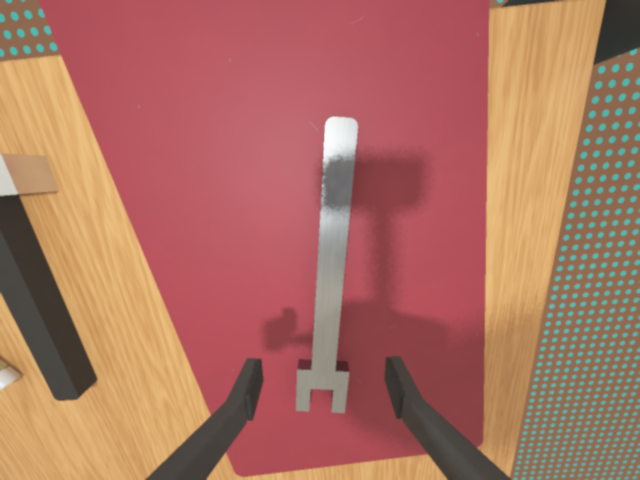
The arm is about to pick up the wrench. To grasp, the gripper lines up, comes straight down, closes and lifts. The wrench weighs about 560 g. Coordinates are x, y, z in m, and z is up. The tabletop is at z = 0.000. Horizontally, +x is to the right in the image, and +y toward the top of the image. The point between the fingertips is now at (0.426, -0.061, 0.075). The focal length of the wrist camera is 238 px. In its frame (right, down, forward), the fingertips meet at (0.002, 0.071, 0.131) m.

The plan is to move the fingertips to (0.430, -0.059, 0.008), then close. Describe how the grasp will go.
It's held firmly, and lifts cleanly.

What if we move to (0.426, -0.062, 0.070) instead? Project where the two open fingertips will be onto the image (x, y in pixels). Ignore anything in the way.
(264, 364) and (382, 362)

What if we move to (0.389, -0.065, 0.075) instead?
(196, 375) and (316, 373)
